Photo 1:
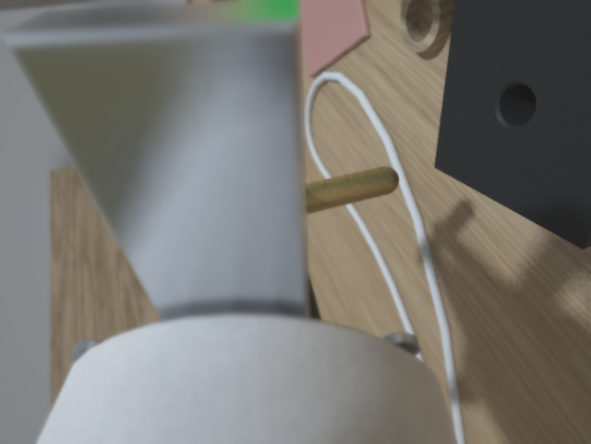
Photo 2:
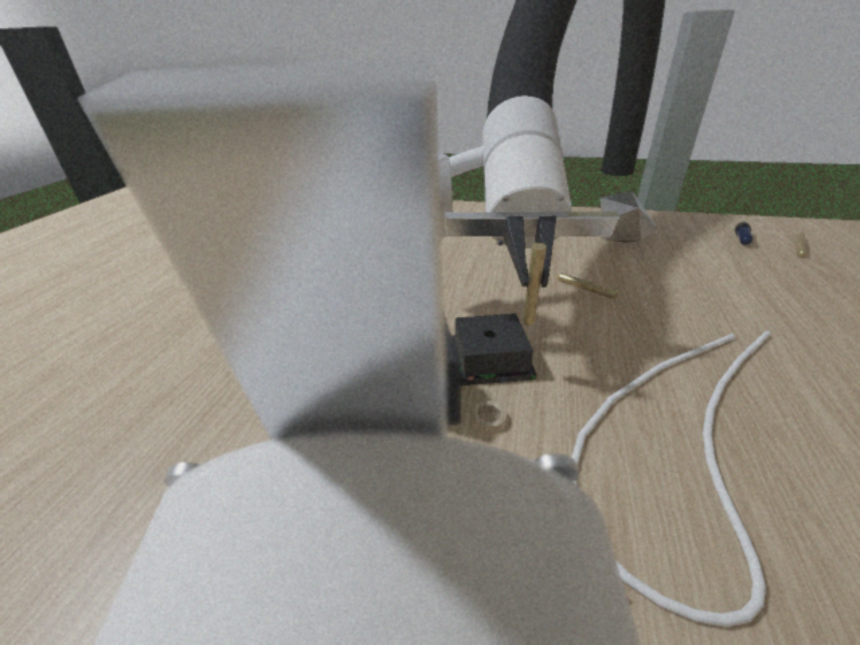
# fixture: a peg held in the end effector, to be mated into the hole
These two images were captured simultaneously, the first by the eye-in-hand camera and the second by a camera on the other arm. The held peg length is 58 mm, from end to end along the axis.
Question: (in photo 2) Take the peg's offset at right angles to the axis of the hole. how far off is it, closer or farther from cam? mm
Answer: closer, 10.3 mm
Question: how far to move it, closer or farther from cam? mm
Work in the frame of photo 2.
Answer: farther, 10.3 mm
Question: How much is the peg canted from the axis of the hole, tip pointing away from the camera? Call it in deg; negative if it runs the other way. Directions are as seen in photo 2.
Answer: 5
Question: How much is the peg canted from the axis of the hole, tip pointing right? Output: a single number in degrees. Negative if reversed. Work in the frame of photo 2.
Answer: -1
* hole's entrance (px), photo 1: [514, 106]
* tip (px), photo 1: [396, 177]
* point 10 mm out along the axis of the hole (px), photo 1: [478, 116]
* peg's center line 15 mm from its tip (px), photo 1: [347, 189]
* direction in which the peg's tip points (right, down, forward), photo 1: [0.95, -0.24, 0.19]
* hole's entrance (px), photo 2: [490, 333]
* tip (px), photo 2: [527, 324]
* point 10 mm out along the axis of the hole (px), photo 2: [491, 321]
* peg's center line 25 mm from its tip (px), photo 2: [532, 293]
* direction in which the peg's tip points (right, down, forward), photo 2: [0.04, 0.77, 0.64]
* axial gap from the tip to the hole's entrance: 17.6 mm
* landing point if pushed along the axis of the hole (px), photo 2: [525, 345]
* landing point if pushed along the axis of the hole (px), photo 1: [448, 161]
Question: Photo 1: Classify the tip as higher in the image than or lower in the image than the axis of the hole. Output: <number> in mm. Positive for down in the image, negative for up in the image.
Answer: 8.6
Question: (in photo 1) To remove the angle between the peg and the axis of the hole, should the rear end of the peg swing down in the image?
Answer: yes
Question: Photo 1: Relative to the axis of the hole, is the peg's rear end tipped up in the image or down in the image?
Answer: up
